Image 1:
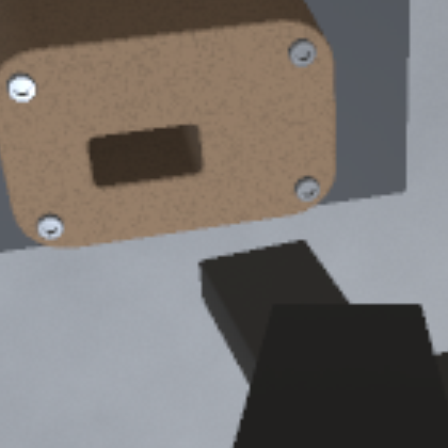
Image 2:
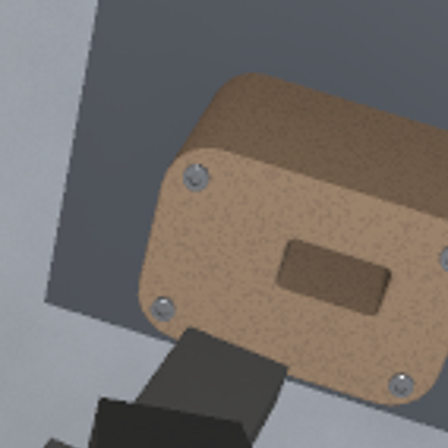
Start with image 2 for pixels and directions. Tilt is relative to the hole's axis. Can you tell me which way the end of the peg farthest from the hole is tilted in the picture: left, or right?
Left
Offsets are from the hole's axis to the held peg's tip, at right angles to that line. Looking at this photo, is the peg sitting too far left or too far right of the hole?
It's sitting too far left.
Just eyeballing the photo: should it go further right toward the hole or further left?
It should go further right.
